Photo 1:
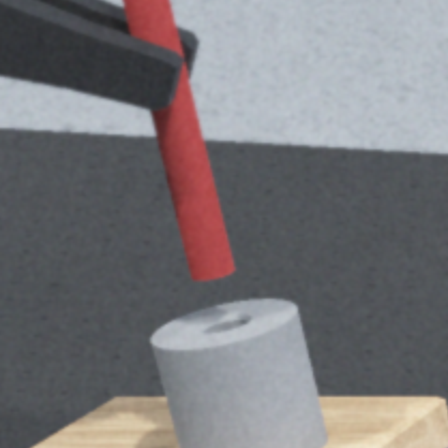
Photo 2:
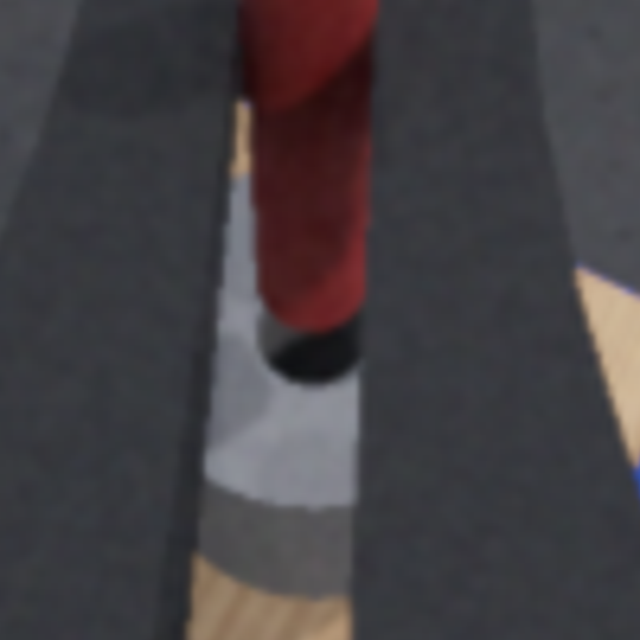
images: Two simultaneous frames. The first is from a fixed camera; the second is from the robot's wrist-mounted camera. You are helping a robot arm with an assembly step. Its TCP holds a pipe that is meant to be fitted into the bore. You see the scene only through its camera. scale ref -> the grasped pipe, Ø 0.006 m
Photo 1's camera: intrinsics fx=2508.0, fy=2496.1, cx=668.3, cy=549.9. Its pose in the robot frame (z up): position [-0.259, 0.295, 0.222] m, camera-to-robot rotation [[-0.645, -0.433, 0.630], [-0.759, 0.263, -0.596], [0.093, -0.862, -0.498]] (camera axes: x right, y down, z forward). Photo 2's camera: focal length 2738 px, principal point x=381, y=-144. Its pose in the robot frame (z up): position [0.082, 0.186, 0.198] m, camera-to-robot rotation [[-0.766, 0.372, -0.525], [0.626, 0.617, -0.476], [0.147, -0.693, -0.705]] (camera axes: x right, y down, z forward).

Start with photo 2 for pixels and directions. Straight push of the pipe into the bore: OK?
Yes. It's lined up and straight, so push it straight in.
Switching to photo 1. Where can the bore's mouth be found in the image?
x=224, y=323
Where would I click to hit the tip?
x=213, y=273
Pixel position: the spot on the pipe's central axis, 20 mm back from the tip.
x=178, y=132
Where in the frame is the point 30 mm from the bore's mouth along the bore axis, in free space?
x=171, y=114
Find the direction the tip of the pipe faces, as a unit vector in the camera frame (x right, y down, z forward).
[0.16, 0.91, 0.39]
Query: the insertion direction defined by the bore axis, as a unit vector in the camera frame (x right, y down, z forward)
[0.17, 0.91, 0.38]
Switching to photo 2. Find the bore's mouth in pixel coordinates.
x=312, y=328
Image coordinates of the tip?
x=311, y=278
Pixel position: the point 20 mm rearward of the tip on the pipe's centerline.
x=309, y=124
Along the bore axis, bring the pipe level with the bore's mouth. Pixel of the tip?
x=312, y=325
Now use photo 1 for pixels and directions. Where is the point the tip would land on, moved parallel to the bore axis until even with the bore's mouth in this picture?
x=225, y=323
